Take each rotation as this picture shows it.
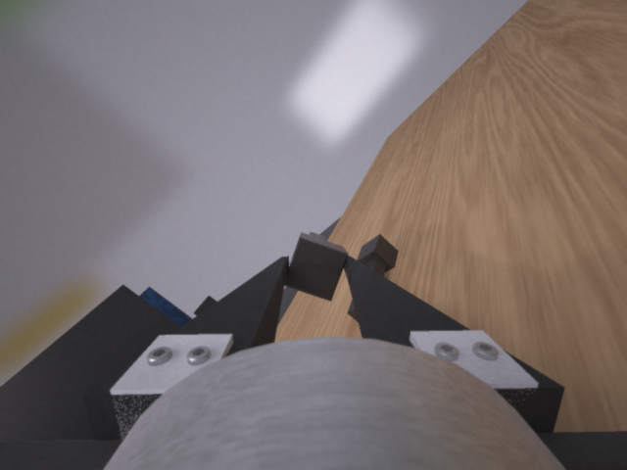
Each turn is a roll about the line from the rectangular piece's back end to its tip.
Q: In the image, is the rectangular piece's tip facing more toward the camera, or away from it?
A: away
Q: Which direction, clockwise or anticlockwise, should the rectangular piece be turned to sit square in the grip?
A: anticlockwise
